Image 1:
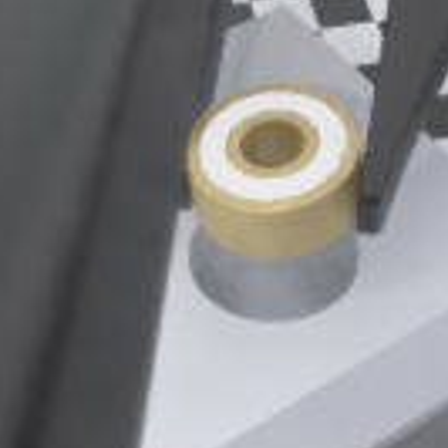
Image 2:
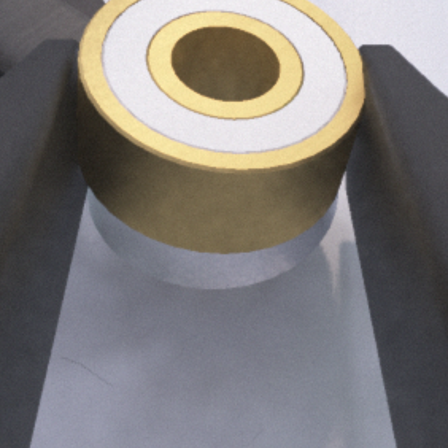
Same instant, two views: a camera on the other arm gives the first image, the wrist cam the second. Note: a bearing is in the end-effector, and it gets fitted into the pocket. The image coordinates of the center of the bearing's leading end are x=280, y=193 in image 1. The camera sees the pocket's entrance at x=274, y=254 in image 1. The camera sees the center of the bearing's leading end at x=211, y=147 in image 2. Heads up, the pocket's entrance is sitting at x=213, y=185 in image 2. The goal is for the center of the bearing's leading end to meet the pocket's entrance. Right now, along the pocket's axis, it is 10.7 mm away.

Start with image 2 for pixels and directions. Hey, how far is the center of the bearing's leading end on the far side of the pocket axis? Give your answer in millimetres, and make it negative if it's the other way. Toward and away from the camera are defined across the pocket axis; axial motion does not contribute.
-3.9

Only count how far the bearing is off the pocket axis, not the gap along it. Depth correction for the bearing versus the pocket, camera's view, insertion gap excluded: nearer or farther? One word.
farther

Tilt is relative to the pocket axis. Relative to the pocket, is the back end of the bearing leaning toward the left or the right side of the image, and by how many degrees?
Toward the right side, 6 degrees

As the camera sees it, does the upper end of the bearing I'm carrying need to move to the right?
No

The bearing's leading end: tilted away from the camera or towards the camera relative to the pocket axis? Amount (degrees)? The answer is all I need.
Towards, 2°

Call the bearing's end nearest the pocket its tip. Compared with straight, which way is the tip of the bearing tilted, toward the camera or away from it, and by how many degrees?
Toward the camera, 2°
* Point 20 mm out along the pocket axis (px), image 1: x=275, y=170
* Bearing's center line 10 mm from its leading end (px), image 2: x=223, y=75
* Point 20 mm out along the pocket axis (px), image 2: x=214, y=53
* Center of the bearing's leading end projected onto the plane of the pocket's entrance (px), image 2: x=211, y=212
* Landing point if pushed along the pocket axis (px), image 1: x=279, y=236
